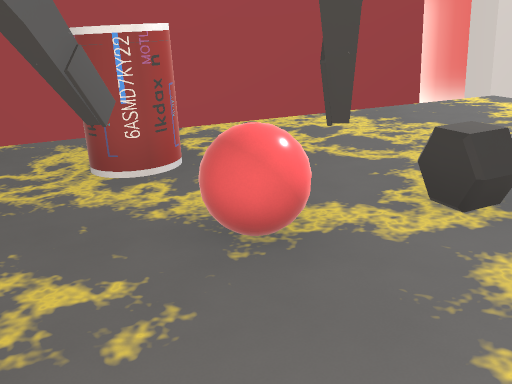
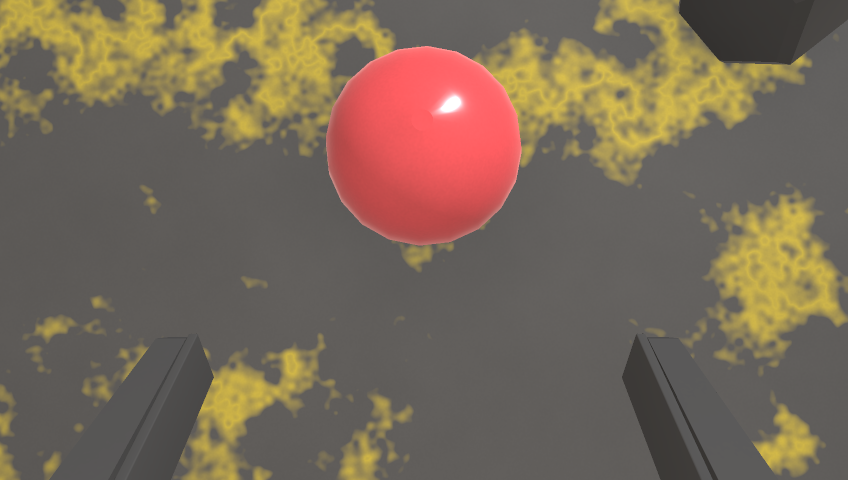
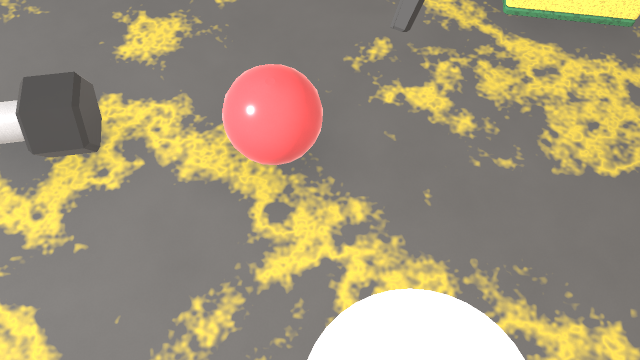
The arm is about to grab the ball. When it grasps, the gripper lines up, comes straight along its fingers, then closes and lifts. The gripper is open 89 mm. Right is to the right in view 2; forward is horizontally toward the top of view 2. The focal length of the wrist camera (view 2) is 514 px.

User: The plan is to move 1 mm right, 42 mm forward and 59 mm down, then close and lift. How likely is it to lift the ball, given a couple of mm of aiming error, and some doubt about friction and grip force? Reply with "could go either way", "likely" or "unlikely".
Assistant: could go either way

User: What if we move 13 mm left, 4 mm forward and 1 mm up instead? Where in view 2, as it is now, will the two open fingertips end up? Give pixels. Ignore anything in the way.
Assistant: (145, 338) and (568, 338)

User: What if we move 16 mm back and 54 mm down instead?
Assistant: (279, 379) and (562, 379)

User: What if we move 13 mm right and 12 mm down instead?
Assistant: (285, 347) and (664, 347)

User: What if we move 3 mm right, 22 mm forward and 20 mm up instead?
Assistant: (177, 245) and (687, 244)

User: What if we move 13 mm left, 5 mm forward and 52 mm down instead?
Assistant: (238, 312) and (522, 312)

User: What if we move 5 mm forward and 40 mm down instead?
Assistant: (266, 318) and (574, 318)
